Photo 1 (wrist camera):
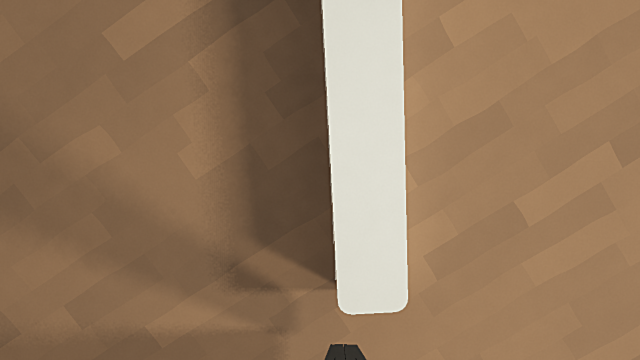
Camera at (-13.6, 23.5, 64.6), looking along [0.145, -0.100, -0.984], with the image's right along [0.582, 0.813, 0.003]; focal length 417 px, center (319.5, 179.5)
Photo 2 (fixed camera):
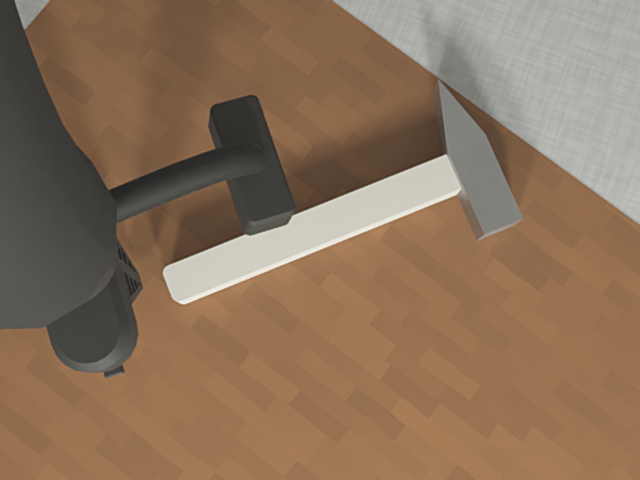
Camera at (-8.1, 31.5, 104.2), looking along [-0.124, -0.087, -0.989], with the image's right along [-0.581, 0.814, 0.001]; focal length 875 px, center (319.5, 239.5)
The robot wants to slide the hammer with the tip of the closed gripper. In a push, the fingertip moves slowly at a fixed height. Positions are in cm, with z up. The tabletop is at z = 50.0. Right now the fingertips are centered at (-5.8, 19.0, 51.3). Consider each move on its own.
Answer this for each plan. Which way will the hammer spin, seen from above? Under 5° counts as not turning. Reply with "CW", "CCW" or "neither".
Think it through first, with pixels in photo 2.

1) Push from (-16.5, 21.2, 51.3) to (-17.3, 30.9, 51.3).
Center of mass: (455, 177)
Path: (263, 164) to (398, 244)
Looking along the push, its line passes 5.4 cm right of the center of mass.
Pushing on the right turns it counterclockwise.
Answer: CCW

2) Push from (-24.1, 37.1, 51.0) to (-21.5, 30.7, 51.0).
Center of mass: (455, 177)
Path: (543, 213) to (434, 189)
Looking along the push, its line passes 1.0 cm left of the center of mass.
Pushing on the left turns it clockwise.
Answer: CW

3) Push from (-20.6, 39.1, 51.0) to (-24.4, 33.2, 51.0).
Center of mass: (455, 177)
Path: (539, 279) to (492, 174)
Looking along the push, its line passes 2.3 cm right of the center of mass.
Pushing on the right turns it counterclockwise.
Answer: CCW

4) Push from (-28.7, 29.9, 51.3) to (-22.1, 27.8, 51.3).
Center of mass: (455, 177)
Path: (488, 89) to (401, 152)
Looking along the push, its line passes 3.2 cm right of the center of mass.
Pushing on the right turns it counterclockwise.
Answer: CCW

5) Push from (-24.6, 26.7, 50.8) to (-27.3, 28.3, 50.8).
Center of mass: (455, 177)
Path: (409, 114) to (454, 95)
Looking along the push, its line passes 4.9 cm left of the center of mass.
Pushing on the left turns it clockwise.
Answer: CW

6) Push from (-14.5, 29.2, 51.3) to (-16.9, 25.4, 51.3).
Center of mass: (455, 177)
Path: (349, 264) to (321, 198)
Looking along the push, its line passes 8.2 cm left of the center of mass.
Pushing on the left turns it clockwise.
Answer: CW
